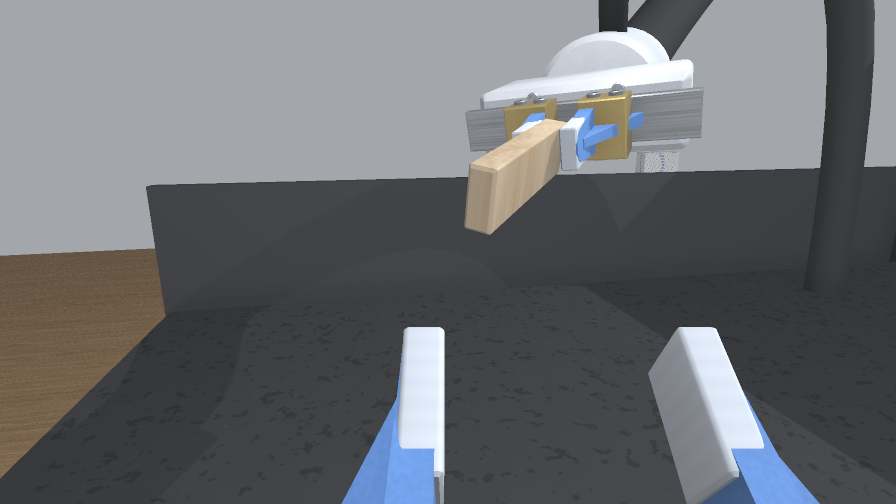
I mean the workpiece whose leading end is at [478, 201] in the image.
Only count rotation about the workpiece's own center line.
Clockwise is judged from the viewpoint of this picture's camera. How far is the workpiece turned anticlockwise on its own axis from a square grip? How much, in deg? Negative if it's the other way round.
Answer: -14
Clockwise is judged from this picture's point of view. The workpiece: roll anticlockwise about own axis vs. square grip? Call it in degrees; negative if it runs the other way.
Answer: -14
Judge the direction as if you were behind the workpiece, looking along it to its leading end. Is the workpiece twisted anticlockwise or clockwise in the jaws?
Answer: Anticlockwise
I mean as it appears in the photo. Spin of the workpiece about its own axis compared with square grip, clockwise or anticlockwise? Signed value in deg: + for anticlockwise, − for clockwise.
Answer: -14
